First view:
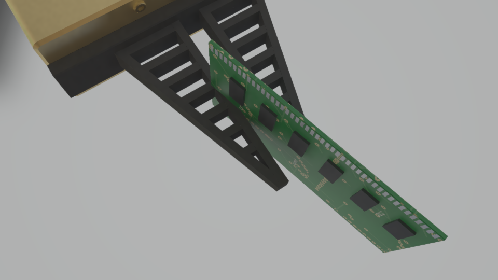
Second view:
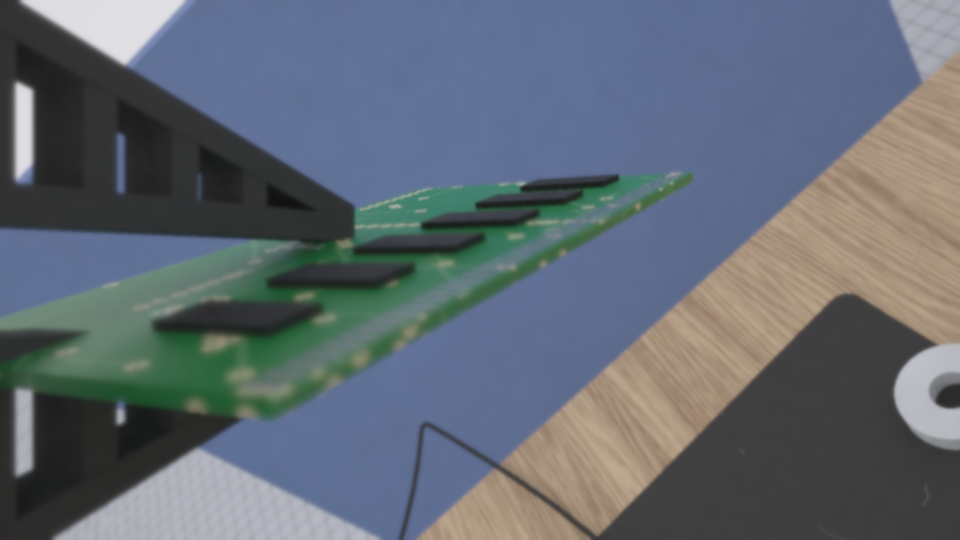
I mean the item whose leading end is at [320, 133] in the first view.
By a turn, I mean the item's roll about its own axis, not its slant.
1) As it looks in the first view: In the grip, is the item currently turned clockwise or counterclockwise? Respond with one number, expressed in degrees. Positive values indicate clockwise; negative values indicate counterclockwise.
-15
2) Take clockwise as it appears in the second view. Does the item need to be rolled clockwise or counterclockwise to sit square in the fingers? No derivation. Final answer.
clockwise
